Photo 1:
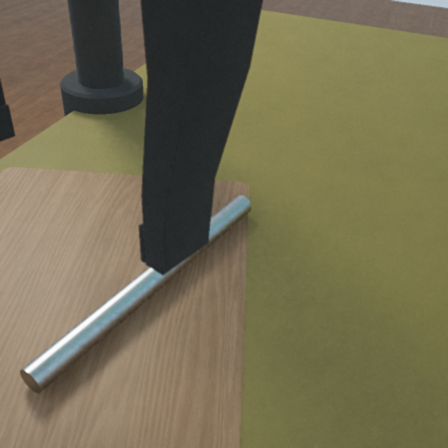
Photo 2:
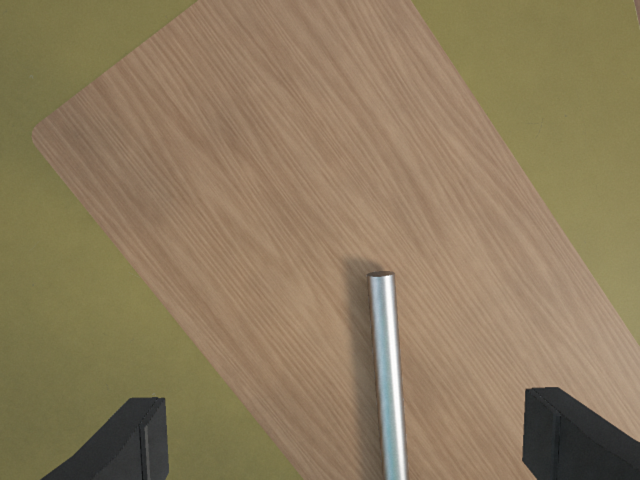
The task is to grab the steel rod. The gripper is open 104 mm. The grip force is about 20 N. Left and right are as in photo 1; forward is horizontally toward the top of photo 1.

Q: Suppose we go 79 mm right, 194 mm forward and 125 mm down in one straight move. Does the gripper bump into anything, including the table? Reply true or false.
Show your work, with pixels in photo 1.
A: Path of the gripper's tip: (68, 189) to (240, 191)
Height above the table: 134 mm to 10 mm
Nothing is in the way.
Answer: false
